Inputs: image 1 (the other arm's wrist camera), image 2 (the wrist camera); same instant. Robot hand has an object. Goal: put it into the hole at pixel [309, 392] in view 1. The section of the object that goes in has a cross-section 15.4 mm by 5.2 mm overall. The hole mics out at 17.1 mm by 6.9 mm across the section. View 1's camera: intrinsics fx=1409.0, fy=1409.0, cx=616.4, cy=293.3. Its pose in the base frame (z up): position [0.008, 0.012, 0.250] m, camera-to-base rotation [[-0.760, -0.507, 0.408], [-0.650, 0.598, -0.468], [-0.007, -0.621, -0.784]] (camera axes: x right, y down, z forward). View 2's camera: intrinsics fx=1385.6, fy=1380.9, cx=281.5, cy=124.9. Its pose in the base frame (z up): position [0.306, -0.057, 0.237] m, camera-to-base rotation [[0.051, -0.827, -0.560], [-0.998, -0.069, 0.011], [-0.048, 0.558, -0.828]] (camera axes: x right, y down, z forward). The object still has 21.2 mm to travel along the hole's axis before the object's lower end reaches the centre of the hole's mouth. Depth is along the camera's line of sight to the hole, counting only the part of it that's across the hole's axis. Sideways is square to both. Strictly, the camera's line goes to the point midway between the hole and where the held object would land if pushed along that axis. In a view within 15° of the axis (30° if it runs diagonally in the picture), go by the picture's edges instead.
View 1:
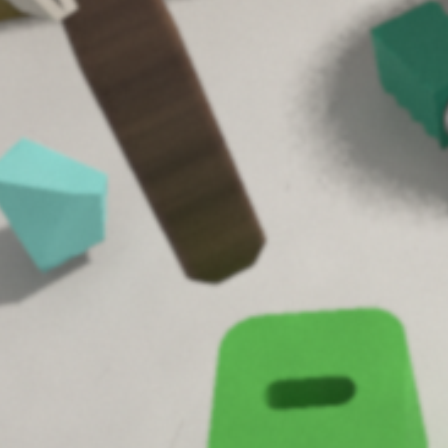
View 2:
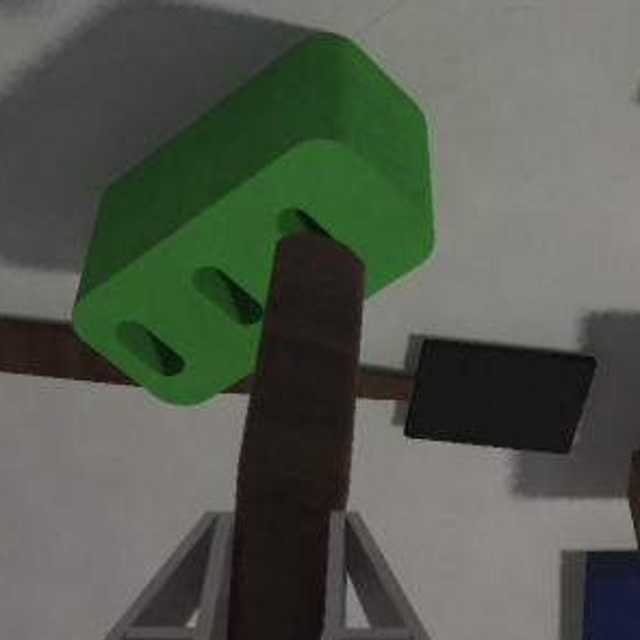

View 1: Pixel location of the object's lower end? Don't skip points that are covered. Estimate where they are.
(232, 270)

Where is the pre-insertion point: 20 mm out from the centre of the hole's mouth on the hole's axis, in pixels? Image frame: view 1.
(288, 326)

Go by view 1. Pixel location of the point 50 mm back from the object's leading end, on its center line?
(134, 59)

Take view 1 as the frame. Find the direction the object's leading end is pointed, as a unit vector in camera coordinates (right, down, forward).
[0.07, 0.61, 0.79]

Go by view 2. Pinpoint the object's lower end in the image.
(322, 244)

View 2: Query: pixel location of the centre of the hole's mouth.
(311, 239)

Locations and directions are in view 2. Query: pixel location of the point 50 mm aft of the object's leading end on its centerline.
(295, 462)

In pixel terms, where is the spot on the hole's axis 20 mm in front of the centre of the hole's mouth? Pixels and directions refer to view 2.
(308, 312)

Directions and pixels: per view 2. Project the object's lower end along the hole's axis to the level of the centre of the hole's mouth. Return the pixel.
(325, 169)

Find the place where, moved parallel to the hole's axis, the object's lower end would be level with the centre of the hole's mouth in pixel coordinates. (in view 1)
(257, 341)

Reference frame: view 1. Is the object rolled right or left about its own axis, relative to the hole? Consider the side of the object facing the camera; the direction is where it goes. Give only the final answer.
Right

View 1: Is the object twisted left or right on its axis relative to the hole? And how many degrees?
Right, 29°

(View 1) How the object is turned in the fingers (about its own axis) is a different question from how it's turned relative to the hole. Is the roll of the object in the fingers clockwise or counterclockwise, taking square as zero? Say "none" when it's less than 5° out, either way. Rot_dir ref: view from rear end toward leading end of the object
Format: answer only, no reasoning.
Clockwise

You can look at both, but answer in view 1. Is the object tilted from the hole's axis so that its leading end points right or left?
Right

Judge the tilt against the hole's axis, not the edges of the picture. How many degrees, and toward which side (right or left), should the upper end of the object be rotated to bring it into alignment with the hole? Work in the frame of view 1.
4° to the right

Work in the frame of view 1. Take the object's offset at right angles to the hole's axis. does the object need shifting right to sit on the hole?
yes

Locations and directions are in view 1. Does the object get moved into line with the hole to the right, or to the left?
right

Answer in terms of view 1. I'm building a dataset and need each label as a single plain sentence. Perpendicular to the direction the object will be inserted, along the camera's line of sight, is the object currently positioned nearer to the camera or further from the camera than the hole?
It is positioned further from the camera.
